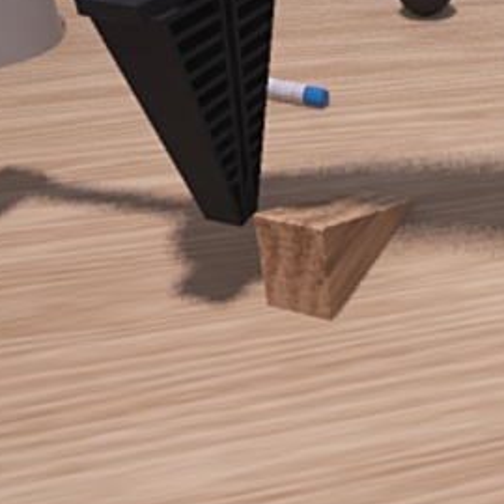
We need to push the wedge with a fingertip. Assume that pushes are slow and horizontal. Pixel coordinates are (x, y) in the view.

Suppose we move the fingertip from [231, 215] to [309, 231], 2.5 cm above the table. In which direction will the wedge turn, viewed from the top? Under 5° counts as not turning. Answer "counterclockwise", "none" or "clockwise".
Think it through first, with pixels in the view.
In the view, it goes mostly right.
The center of mass is at [331, 239]. Projected to the push's height, it's at [330, 219].
The push's line passes below the center of mass.
Pushing right, below the center of mass, turns it counterclockwise.
Answer: counterclockwise
